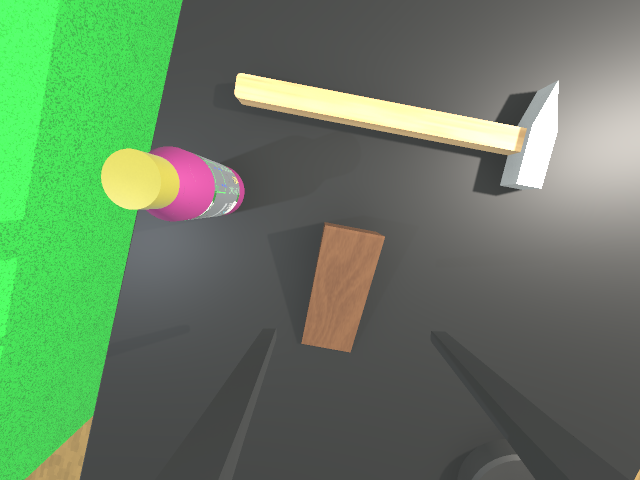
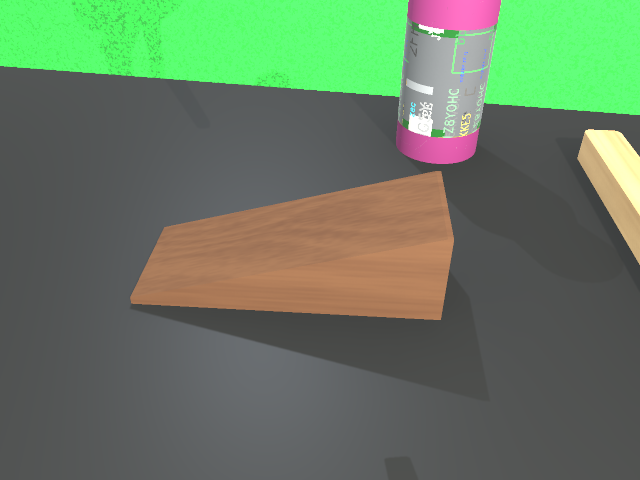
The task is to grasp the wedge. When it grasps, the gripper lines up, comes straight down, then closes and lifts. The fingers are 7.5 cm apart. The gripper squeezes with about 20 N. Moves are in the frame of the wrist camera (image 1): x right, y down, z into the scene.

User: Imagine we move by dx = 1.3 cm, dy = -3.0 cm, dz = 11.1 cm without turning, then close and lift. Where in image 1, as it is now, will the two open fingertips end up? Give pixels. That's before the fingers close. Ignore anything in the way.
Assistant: [310, 256] and [395, 258]

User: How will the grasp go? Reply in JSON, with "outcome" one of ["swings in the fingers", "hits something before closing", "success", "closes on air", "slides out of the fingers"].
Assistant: {"outcome": "success"}

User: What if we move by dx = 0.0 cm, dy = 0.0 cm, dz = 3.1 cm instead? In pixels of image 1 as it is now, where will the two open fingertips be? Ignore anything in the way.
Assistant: [284, 315] and [409, 317]

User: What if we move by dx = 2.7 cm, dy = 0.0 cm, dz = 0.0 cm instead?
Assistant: [332, 332] and [487, 335]

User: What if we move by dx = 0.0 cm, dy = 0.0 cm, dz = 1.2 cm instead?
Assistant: [280, 325] and [421, 327]

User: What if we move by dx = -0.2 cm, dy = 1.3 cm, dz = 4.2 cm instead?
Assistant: [284, 331] and [401, 333]
